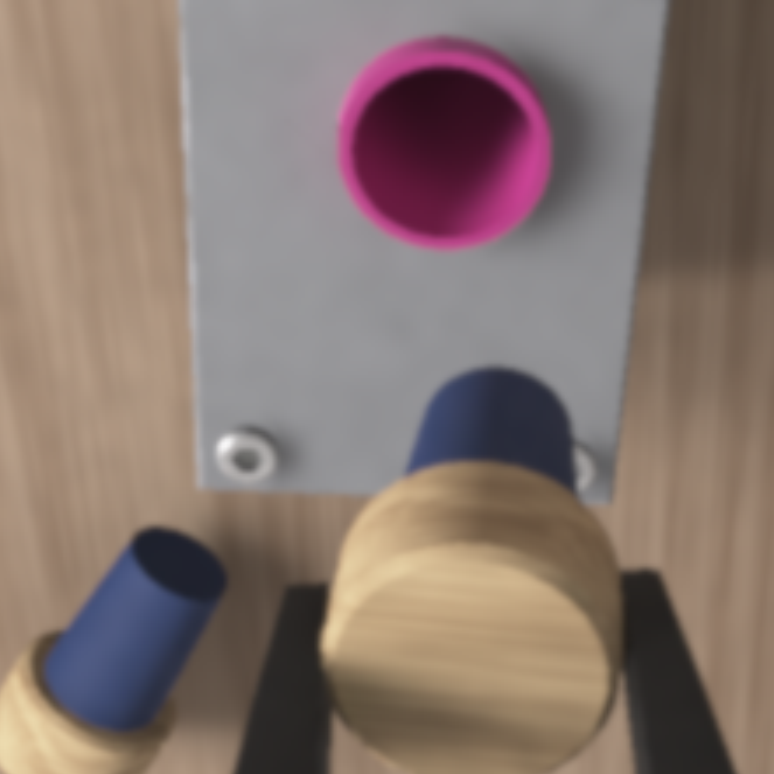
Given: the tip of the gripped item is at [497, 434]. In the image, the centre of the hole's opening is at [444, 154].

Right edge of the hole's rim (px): [537, 152]
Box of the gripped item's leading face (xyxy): [421, 366, 573, 500]
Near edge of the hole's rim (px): [441, 65]
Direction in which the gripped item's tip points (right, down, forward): [0.02, -0.57, 0.82]
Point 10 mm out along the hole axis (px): [444, 202]
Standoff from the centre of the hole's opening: 19.0 mm
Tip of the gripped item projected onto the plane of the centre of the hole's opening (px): [492, 331]
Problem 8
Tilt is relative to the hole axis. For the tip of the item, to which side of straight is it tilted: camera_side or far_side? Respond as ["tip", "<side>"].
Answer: ["tip", "far_side"]
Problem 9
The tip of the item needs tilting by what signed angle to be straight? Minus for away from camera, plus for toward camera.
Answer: +4°
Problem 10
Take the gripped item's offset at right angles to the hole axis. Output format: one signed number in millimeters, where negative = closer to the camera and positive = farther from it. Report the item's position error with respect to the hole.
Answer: 19.1
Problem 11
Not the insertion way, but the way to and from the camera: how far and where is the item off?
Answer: 19.1 mm too far from the camera
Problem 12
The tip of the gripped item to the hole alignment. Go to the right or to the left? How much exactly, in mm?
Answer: 4.2 mm left
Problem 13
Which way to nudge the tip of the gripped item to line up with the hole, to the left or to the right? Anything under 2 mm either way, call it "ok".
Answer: Left
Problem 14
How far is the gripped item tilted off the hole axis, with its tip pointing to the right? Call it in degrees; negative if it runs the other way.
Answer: 4
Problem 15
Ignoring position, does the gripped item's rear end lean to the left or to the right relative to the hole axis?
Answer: Left
